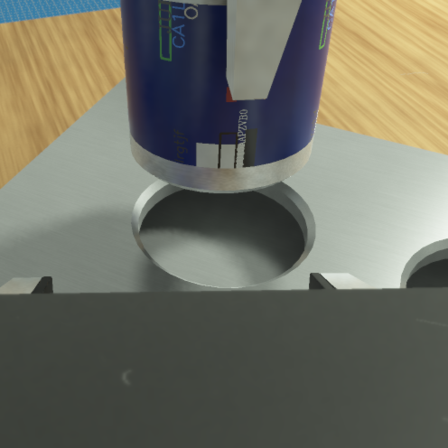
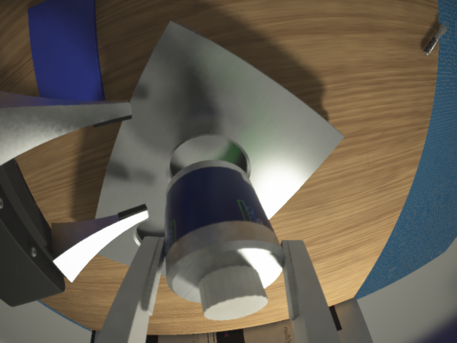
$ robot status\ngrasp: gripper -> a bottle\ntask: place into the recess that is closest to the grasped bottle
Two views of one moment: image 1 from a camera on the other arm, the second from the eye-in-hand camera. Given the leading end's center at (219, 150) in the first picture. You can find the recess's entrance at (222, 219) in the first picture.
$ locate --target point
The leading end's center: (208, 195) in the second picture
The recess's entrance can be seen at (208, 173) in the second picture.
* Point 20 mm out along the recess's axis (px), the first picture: (228, 164)
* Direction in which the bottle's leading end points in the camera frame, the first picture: [0.02, 0.76, 0.65]
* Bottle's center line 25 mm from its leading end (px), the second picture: (216, 230)
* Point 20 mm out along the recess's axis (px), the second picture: (208, 193)
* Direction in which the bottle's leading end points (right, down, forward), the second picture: [-0.22, -0.56, 0.79]
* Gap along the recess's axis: 25 mm
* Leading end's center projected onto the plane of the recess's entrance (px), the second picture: (208, 169)
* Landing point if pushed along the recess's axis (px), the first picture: (213, 219)
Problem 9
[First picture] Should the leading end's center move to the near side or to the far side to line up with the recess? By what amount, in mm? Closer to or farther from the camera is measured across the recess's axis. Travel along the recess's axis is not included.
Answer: 1 mm to the far side
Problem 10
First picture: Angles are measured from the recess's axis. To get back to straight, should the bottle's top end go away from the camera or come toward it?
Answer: Toward
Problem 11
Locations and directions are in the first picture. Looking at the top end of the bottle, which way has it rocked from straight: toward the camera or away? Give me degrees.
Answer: Away from the camera, 6°
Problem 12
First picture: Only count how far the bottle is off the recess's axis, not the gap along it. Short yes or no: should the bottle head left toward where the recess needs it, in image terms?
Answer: No
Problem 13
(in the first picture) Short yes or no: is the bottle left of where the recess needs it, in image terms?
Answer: Yes
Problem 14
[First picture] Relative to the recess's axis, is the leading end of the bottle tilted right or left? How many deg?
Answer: 2 degrees right
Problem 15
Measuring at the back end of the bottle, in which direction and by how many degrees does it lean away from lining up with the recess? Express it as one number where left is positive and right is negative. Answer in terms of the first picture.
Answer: +2°
